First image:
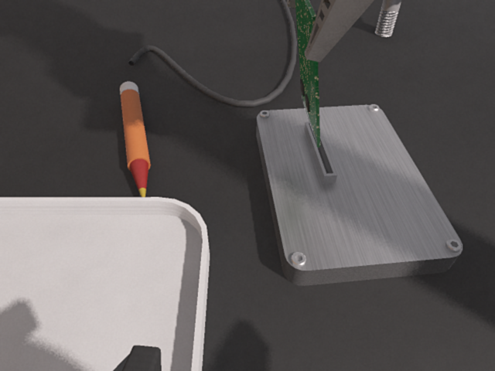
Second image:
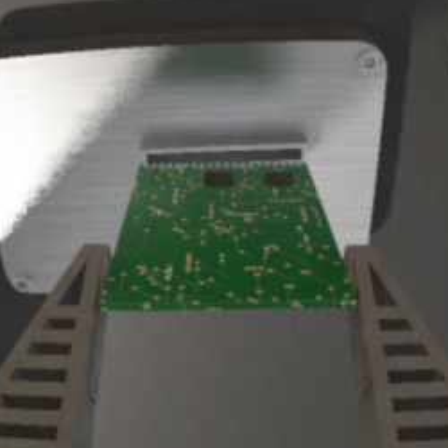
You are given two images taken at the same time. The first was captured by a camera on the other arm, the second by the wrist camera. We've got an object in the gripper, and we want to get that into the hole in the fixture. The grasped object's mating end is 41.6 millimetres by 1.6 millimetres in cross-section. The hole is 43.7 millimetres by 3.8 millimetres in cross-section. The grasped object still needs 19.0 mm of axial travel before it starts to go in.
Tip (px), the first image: x=310, y=121
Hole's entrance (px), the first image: x=320, y=146
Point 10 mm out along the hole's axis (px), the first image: x=322, y=132
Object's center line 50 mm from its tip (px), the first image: x=305, y=32
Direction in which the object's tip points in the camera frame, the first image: [0.16, 0.67, 0.73]
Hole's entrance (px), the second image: x=224, y=156
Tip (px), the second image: x=223, y=165
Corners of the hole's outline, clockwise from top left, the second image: x=146, y=154, x=302, y=148, x=301, y=160, x=147, y=166
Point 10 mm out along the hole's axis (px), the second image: x=225, y=174
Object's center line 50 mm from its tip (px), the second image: x=226, y=258
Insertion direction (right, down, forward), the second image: [-0.02, -0.62, 0.78]
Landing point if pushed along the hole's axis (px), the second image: x=221, y=130
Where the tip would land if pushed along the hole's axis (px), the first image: x=306, y=148
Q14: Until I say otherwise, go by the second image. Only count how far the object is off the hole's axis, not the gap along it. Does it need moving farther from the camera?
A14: Yes.
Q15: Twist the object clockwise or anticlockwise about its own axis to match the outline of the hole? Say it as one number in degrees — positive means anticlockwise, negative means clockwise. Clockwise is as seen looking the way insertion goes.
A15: +1
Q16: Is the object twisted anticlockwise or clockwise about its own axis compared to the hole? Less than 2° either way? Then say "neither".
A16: neither
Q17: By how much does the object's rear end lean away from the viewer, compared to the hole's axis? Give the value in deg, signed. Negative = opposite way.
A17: -10
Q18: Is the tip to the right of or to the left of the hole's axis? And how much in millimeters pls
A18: Left, 0.5 mm
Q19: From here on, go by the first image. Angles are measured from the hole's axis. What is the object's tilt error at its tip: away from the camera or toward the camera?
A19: The tip is off by 4° away from the camera.
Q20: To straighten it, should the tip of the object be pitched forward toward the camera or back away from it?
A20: The tip should be pitched forward toward the camera.
